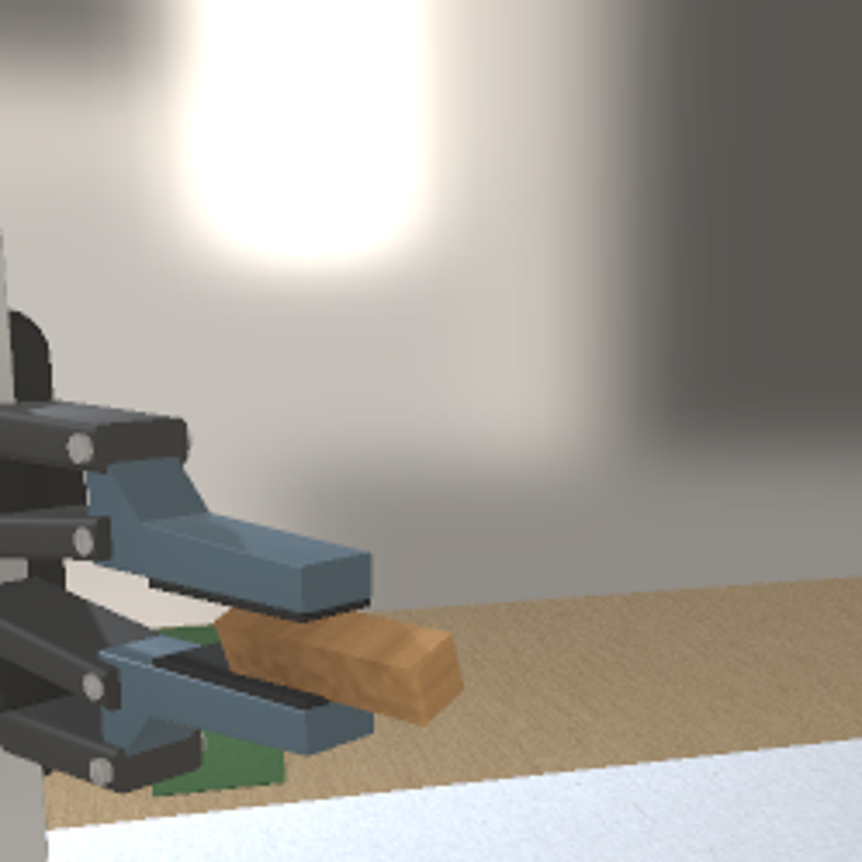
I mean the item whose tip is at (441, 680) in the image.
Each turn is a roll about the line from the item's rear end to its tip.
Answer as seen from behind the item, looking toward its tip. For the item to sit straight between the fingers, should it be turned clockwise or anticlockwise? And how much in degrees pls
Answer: 20° anticlockwise
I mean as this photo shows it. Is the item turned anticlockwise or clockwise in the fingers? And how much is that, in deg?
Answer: 20° anticlockwise
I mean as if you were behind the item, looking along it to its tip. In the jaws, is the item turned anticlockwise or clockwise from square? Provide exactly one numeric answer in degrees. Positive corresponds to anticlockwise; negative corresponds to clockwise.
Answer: -20
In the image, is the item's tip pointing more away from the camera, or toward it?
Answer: toward
